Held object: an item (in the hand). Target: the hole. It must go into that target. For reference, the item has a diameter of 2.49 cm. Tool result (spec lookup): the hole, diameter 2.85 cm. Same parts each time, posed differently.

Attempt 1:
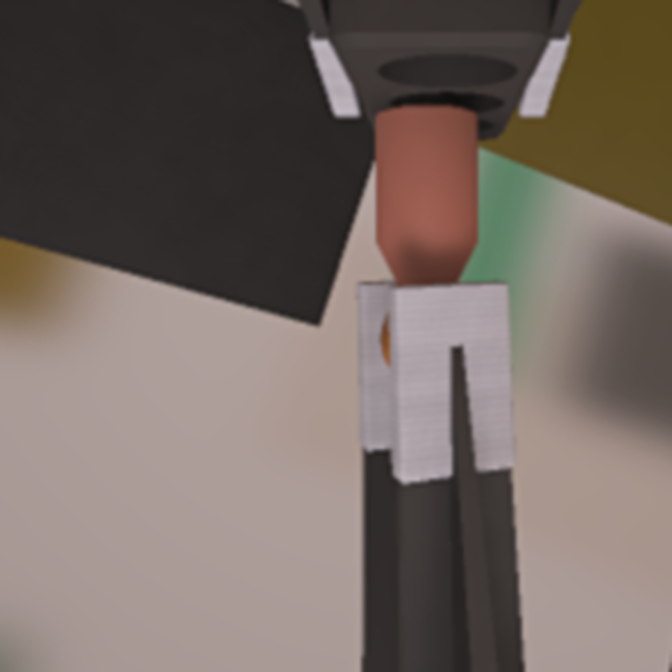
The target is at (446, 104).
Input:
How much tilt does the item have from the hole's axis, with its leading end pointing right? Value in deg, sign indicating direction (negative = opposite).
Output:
0
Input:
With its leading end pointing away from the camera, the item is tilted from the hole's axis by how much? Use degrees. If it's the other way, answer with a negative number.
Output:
1
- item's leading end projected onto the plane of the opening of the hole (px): (426, 104)
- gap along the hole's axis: 2.6 mm

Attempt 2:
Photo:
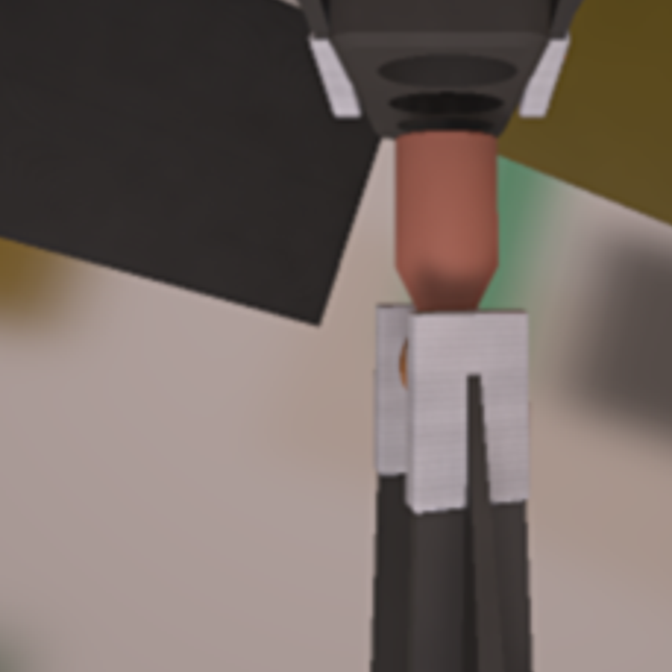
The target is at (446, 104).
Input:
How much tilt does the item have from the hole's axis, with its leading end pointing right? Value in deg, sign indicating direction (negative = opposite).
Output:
0
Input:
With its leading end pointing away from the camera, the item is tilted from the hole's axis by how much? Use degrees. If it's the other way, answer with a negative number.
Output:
0
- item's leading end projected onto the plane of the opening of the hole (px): (446, 104)
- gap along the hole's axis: 8.5 mm

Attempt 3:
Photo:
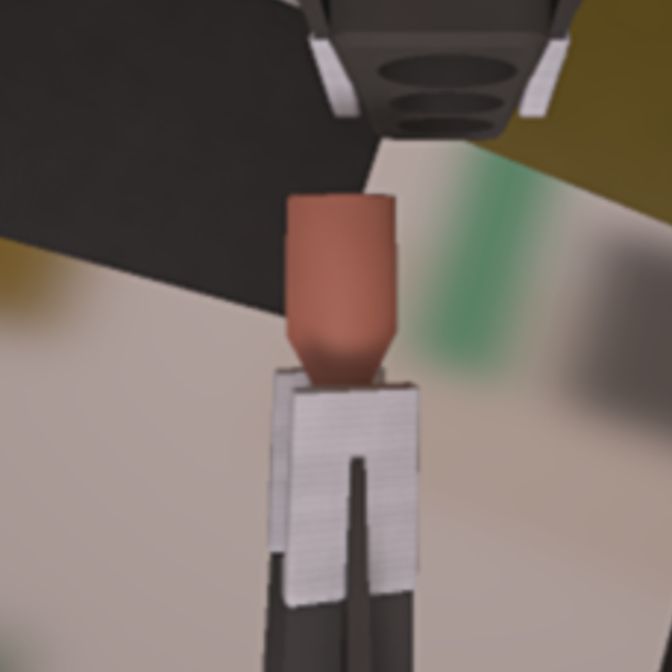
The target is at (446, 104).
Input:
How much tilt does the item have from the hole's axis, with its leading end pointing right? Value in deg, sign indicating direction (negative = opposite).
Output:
-1
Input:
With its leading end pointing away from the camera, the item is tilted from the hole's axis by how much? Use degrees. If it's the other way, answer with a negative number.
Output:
-2
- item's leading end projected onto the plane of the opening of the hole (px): (344, 96)
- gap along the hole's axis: 23.3 mm

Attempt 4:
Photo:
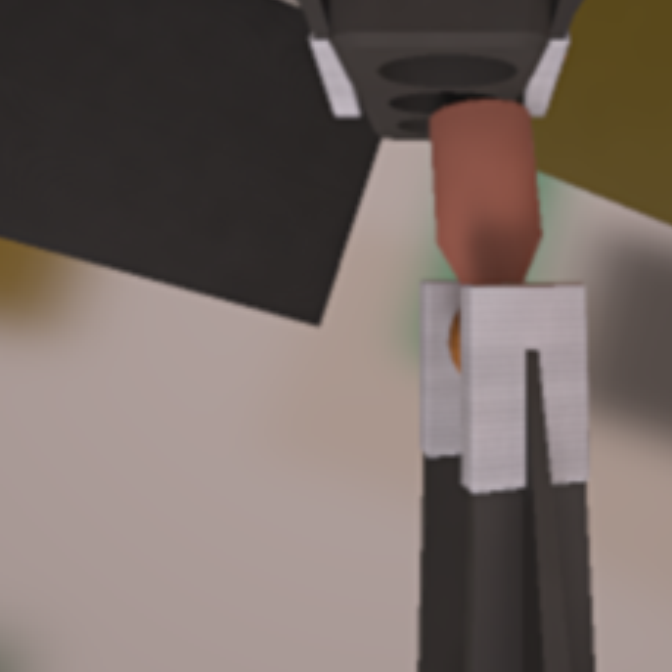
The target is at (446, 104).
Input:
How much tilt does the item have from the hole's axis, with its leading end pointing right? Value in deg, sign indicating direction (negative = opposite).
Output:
-4
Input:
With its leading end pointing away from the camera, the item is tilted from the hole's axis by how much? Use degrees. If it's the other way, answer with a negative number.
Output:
10
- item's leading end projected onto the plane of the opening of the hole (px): (479, 105)
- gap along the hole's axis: 3.0 mm

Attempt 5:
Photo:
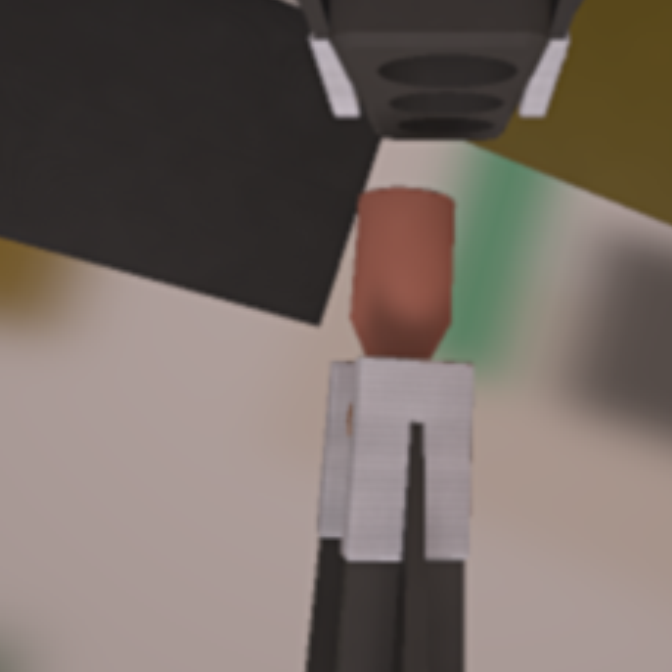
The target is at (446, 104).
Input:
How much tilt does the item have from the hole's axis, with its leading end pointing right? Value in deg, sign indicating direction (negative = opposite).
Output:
3
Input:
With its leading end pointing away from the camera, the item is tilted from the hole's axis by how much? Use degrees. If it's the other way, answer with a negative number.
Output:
11
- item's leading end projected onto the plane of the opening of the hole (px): (408, 113)
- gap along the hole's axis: 22.6 mm

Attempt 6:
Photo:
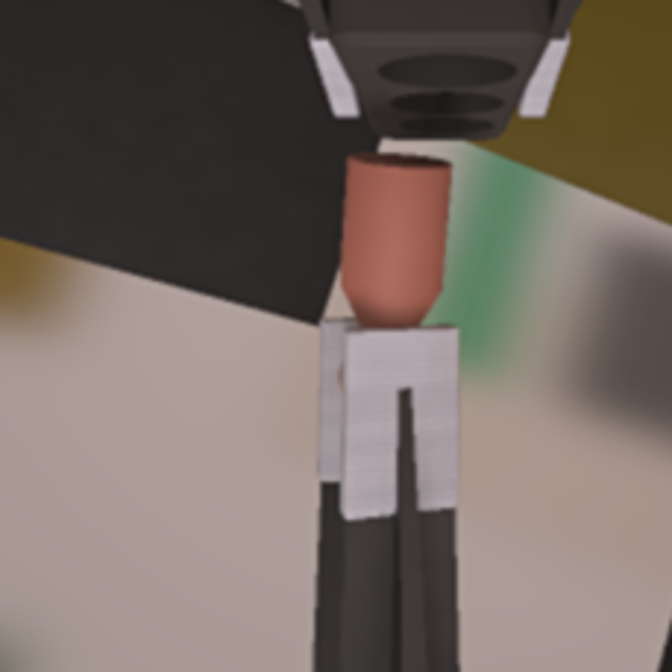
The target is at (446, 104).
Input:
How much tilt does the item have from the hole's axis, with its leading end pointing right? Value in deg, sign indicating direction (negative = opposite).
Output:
4
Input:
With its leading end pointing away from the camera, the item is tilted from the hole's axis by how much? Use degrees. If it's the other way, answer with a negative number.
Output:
-14
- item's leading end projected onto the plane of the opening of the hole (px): (401, 100)
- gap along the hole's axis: 14.1 mm

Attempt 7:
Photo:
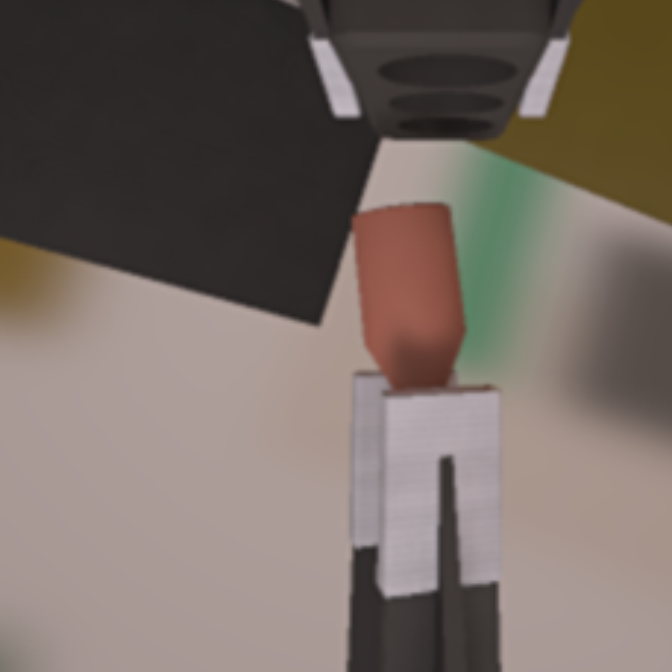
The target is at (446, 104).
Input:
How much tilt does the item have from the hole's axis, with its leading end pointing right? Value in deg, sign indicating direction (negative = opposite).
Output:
-7
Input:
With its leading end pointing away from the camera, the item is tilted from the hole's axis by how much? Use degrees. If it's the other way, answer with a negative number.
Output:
5
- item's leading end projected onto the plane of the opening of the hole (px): (401, 109)
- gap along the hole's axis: 26.0 mm

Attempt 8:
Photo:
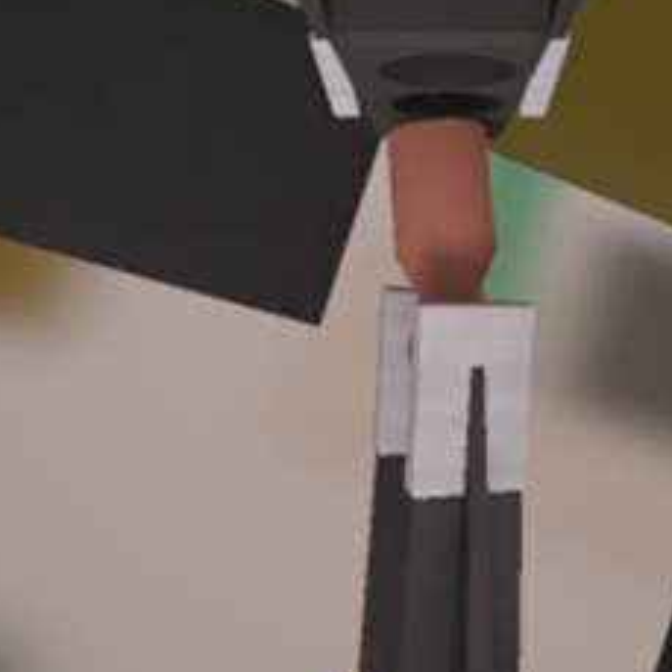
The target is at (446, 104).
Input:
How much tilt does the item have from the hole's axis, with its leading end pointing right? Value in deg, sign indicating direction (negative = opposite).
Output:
-5
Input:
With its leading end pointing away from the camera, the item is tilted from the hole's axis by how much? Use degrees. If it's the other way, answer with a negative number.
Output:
5
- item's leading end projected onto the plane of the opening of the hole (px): (435, 108)
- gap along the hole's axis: 5.8 mm
